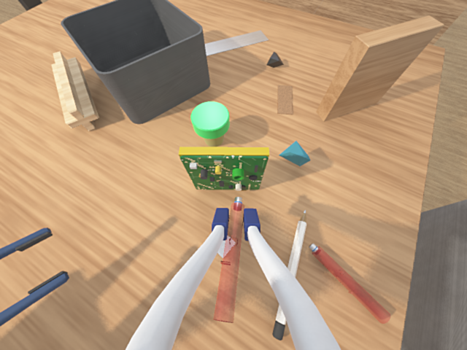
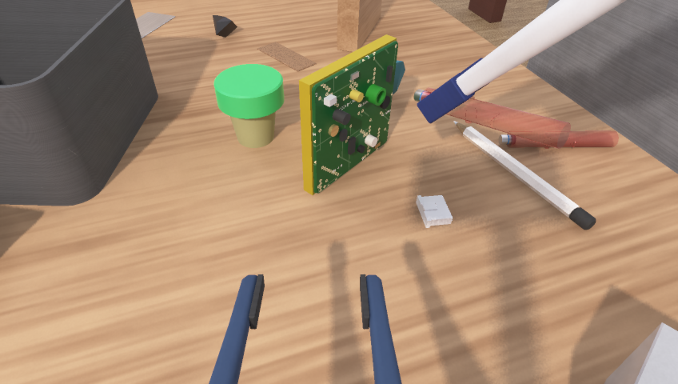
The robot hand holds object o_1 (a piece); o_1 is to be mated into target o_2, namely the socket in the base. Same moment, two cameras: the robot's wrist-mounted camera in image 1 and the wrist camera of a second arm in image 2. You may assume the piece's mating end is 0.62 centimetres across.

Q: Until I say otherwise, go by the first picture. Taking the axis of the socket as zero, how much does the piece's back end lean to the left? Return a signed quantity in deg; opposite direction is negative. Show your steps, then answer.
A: Leading end at (238, 198)
50 mm back along its center line: (229, 271)
If it were straight, that would be at (238, 272)
The difference has a component of 8.9 px to the left
At about 1.6 px/mm, that's 8.9 / 1.6 = 5.6 mm
Its back end leans asin(5.6 / 50) = 6° that way, so its leading end points to the right
Answer: 6
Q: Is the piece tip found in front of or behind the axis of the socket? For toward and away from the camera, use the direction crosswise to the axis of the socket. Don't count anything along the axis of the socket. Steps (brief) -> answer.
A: The first picture: leading end at (238, 198), socket at (238, 177)
The second picture: leading end at (417, 95), socket at (380, 97)
Let g be the gap along the axis, d the offset away from the first picture's camera, and s the offset to the right in the first picture
s ≈ 0.5 mm
In the first picture it looks 15.8 mm out along the axis: 0.91 g + 0.42 d = 15.8
In the second picture it looks -8.1 mm across the axis (down is positive): 0.81 d - 0.58 s = -8.1
Solving: g = 21.8 mm, d = -9.6 mm
Answer: In front
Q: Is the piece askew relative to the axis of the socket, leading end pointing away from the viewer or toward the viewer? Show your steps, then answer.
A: If it were straight, the piece would be seen about 71° from end-on
It's seen about 61° from end-on
Its back end leans 71 - 61 = 10° toward the viewer, so its leading end points away from the viewer
Answer: Away
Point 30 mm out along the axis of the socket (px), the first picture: (238, 212)
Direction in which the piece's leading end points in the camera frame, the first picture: [0.13, -0.80, 0.59]
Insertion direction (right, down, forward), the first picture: [0.01, -0.90, 0.44]
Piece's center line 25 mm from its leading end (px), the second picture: (459, 106)
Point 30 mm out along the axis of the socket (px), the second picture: (427, 117)
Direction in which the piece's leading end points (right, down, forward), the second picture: [-0.67, -0.36, 0.65]
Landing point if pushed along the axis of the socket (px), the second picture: (382, 80)
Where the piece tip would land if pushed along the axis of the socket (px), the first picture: (238, 173)
